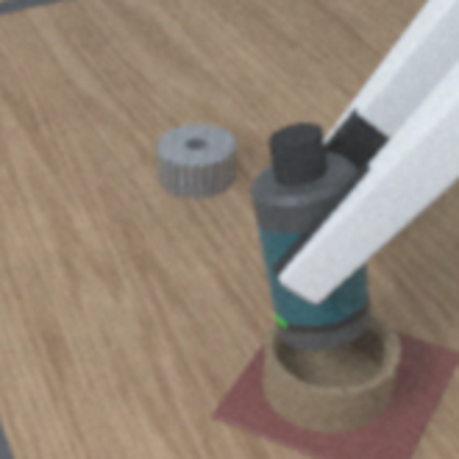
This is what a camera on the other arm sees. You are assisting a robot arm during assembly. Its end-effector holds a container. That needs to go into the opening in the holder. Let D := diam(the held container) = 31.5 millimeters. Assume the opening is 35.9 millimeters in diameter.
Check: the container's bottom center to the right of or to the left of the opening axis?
left
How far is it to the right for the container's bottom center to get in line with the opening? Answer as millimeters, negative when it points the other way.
3.1
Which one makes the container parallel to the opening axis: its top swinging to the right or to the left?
right
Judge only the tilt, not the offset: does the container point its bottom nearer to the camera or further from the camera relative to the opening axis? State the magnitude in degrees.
nearer, 6.6°
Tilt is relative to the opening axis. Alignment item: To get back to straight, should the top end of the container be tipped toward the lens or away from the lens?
The top end should be tipped 6.6° toward the lens.
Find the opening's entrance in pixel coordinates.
[331, 345]
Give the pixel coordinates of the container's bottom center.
[324, 326]
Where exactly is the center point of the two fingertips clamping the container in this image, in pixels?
[293, 253]
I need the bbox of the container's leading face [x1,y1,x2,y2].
[283, 303, 366, 351]
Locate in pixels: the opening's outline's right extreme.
[385, 351]
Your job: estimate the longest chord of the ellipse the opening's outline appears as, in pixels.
108 px
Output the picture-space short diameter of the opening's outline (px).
73 px
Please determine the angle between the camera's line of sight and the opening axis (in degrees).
46.5°
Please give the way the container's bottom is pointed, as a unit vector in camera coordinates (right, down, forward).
[0.24, 0.74, 0.62]
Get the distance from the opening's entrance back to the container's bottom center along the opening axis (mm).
6.2 mm
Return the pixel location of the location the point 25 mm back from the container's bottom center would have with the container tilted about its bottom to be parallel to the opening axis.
[331, 267]
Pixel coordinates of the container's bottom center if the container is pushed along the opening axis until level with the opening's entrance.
[323, 339]
